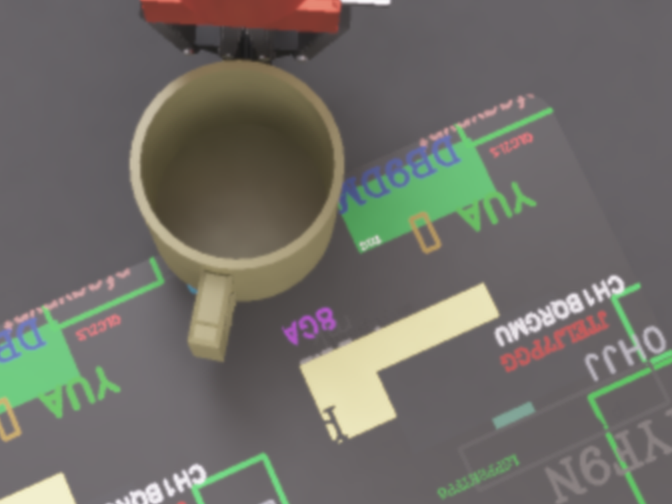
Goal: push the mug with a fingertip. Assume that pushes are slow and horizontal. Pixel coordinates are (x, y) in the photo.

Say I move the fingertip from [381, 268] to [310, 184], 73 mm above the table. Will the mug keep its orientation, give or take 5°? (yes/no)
no
